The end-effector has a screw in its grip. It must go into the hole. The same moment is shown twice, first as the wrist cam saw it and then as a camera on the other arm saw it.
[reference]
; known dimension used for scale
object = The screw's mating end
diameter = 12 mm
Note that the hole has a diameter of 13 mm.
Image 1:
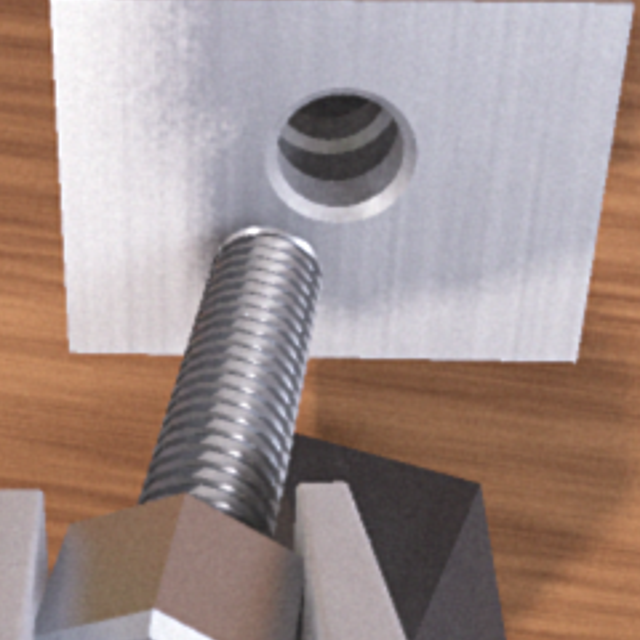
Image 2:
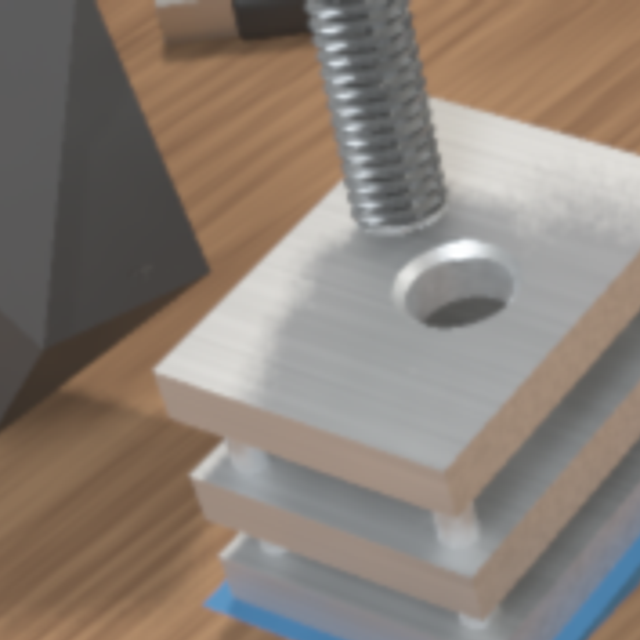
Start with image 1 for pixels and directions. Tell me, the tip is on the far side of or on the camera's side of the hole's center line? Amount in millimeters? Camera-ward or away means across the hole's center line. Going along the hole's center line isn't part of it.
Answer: 12 mm to the far side
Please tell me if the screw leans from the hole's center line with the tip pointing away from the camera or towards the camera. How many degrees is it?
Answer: 5 degrees towards
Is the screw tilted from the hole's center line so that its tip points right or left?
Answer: right
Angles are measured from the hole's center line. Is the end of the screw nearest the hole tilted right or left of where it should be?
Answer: right
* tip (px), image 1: (268, 269)
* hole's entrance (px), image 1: (340, 156)
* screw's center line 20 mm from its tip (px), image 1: (235, 398)
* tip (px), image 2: (401, 213)
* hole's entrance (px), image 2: (457, 284)
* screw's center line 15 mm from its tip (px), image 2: (376, 93)
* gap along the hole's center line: 1 mm
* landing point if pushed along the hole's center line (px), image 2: (403, 222)
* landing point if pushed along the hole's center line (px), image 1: (268, 263)
